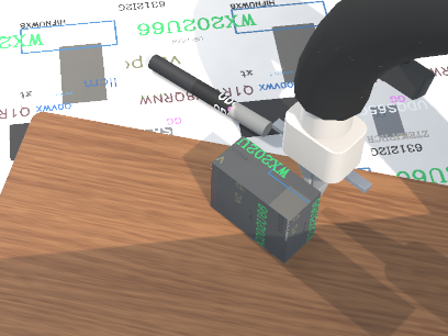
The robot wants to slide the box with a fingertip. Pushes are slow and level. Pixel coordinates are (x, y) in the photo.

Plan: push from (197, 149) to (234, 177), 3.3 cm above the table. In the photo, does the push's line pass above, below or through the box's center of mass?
Through it

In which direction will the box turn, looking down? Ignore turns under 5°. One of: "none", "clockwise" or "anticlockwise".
none
